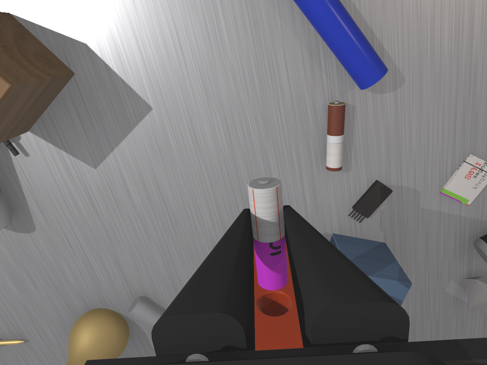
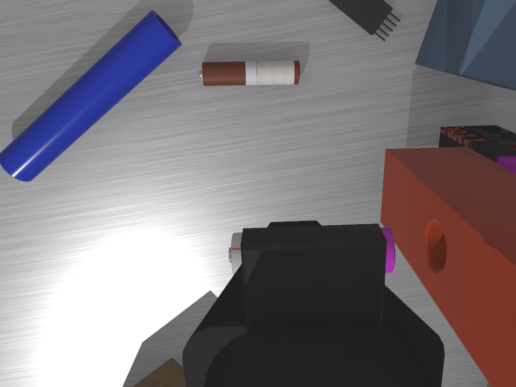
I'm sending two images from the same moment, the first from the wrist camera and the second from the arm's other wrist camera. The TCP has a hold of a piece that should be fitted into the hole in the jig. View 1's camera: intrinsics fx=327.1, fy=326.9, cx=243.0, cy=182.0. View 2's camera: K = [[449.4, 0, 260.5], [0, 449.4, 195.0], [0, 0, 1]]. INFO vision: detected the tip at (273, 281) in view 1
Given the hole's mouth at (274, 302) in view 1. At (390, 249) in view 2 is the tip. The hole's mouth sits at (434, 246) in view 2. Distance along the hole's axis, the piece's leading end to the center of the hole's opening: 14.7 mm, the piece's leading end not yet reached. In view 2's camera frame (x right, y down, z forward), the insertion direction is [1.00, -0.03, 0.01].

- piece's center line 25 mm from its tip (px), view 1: (268, 234)
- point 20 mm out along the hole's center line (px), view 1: (272, 270)
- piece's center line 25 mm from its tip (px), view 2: (311, 252)
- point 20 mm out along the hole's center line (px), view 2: (372, 248)
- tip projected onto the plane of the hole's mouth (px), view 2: (436, 248)
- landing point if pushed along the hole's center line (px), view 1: (274, 304)
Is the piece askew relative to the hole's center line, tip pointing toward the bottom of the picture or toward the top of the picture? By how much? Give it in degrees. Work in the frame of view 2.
0 degrees
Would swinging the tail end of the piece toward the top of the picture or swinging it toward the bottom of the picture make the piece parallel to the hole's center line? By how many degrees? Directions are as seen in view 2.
0 degrees
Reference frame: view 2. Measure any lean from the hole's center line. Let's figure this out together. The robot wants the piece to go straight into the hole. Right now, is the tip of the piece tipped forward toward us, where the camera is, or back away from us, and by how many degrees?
Forward toward us, 3 degrees.
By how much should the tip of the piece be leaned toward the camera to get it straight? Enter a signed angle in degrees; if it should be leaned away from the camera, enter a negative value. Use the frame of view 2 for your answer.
-3°
